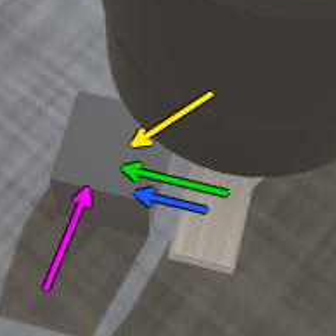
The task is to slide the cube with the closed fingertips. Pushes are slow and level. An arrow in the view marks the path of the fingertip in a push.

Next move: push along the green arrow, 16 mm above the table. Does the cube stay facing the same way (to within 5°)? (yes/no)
yes
